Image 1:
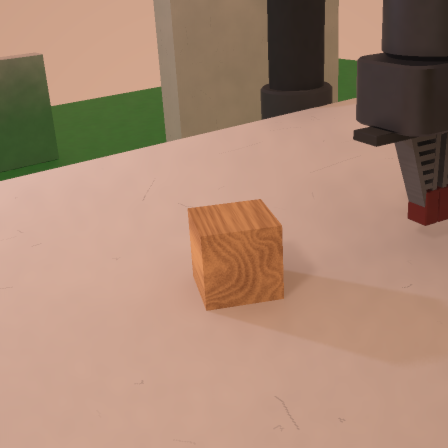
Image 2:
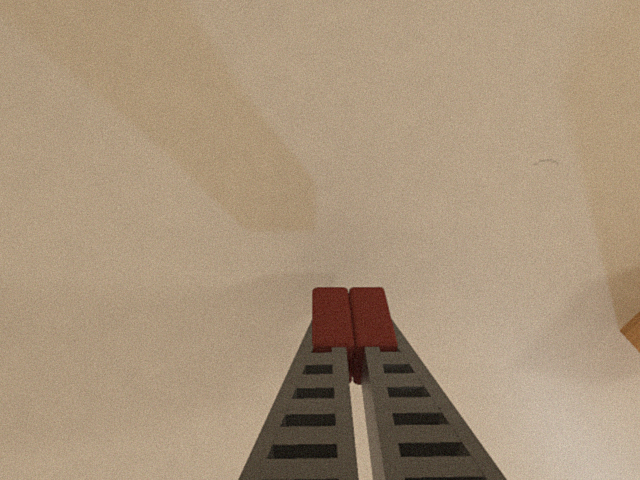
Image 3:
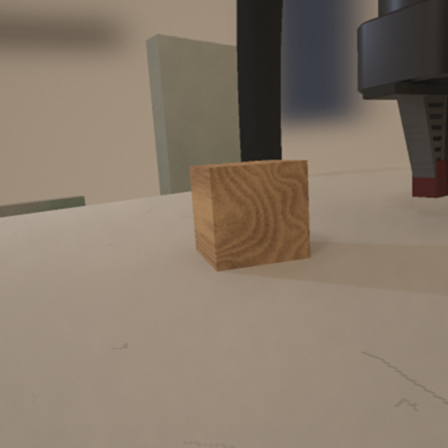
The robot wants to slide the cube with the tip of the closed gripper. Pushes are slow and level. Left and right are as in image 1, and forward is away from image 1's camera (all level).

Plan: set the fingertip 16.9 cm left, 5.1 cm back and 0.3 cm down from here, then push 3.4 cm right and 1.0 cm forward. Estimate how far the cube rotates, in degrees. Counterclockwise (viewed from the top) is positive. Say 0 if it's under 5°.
-38
